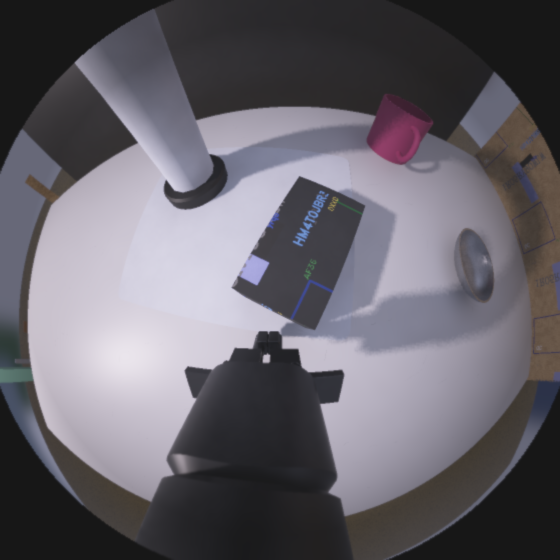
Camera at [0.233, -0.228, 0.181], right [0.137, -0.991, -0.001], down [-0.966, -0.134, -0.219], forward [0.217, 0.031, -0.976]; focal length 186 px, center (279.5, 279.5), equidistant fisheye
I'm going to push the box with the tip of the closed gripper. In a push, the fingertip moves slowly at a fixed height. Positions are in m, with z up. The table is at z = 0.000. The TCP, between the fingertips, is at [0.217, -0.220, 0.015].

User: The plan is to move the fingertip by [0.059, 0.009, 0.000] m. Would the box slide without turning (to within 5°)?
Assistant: No

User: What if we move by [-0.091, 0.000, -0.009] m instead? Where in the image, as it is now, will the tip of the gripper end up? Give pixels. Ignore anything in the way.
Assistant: [257, 420]

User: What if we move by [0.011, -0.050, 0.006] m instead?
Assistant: [327, 331]

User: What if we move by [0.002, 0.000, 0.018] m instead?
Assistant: [268, 336]

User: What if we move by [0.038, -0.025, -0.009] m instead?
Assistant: [301, 300]
